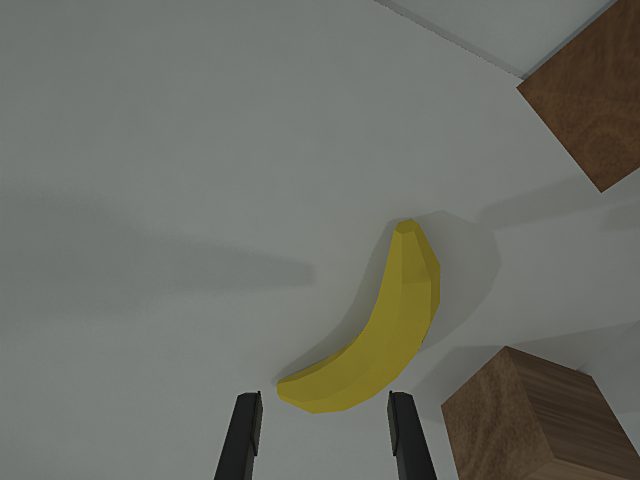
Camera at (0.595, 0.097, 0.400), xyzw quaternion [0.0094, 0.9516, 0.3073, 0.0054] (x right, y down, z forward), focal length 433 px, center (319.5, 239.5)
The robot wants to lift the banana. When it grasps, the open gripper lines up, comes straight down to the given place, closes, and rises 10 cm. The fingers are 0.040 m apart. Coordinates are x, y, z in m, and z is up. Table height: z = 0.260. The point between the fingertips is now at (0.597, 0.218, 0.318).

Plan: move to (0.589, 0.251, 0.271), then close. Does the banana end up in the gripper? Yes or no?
No

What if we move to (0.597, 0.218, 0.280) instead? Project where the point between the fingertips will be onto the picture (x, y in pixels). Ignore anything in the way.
(324, 314)

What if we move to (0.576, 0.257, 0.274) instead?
(371, 365)

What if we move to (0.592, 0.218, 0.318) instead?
(339, 399)
